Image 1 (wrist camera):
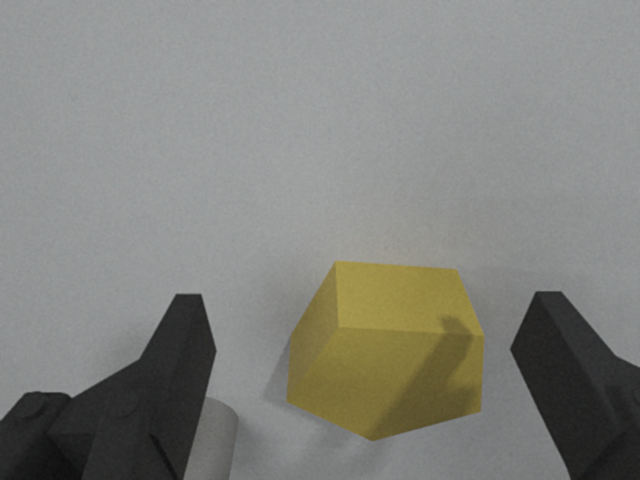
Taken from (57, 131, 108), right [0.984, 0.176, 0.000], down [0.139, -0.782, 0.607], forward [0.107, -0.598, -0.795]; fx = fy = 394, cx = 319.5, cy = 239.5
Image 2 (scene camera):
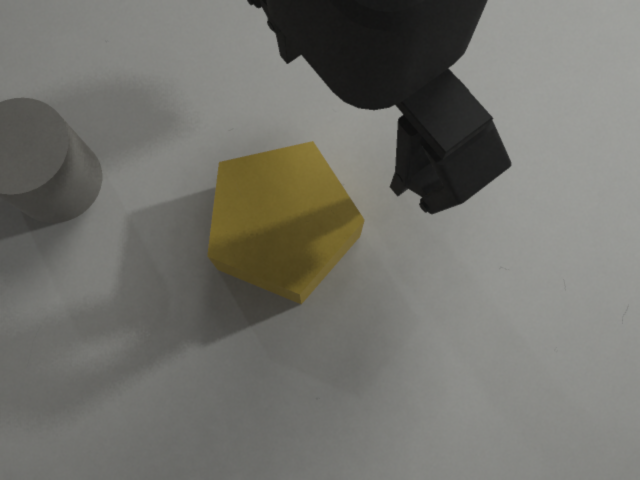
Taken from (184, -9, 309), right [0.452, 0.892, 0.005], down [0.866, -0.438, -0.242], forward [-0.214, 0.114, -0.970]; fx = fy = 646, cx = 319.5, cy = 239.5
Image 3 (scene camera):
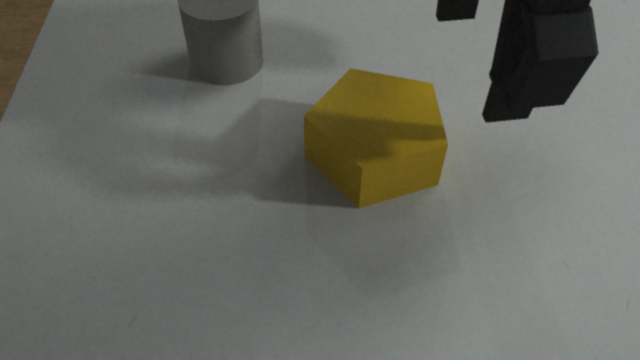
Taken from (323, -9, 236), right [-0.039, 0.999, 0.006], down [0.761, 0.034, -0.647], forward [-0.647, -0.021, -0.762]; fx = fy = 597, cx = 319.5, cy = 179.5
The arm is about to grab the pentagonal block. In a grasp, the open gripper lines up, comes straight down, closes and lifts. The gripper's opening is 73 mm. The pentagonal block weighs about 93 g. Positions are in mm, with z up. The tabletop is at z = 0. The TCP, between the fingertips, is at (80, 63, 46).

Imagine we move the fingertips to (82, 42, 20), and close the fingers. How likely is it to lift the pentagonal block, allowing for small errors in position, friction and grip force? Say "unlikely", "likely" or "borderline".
unlikely

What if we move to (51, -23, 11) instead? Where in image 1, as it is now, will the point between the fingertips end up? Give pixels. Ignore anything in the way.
(242, 384)

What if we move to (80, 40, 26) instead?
(341, 321)

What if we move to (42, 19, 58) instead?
(190, 450)

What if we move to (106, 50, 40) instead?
(443, 348)
